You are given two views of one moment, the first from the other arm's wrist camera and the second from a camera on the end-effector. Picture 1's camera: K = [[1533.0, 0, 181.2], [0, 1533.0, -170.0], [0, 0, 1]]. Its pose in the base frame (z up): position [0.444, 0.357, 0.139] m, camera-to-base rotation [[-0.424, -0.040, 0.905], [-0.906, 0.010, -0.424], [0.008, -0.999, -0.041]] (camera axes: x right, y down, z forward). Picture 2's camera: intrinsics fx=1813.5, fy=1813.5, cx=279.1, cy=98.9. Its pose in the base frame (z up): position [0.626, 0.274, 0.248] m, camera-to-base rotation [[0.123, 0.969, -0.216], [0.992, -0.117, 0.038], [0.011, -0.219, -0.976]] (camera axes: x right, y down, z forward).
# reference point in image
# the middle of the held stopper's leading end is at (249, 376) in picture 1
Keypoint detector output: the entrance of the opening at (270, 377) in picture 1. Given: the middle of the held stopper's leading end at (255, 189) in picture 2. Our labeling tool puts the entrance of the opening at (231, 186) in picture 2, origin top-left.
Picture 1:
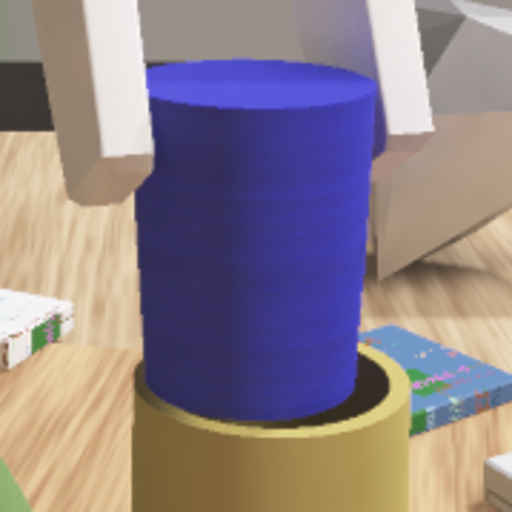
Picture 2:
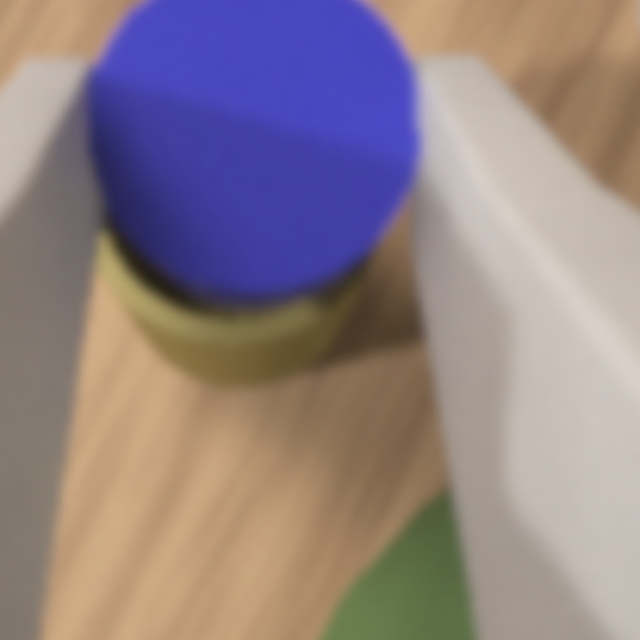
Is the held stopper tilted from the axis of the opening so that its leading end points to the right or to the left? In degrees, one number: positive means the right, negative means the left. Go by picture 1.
0.0
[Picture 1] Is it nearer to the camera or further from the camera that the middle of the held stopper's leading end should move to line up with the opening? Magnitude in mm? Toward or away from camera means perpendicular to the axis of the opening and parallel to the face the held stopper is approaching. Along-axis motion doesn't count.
0 mm
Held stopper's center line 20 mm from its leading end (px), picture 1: (251, 201)
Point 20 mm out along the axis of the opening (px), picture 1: (272, 203)
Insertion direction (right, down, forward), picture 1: [-0.01, 1.00, 0.04]
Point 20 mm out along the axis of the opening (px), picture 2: (228, 147)
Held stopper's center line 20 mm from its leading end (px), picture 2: (255, 152)
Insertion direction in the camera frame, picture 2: [-0.01, 0.22, 0.98]
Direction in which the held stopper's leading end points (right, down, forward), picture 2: [-0.01, 0.21, 0.98]
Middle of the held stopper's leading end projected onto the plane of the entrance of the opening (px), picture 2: (255, 190)
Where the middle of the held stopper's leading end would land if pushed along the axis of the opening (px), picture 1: (249, 378)
